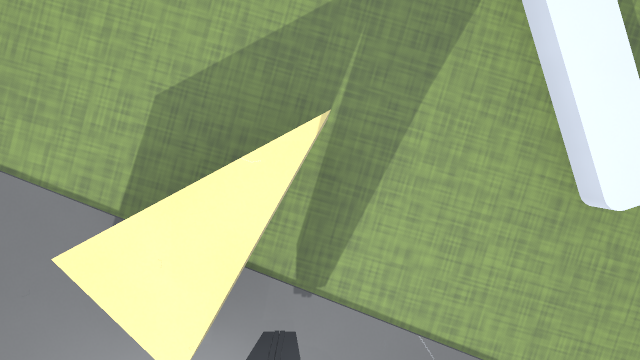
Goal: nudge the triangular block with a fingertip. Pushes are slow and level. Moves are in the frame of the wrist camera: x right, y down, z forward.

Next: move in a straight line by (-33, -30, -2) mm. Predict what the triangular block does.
It slides, and turns clockwise by about 35° (seen from above).
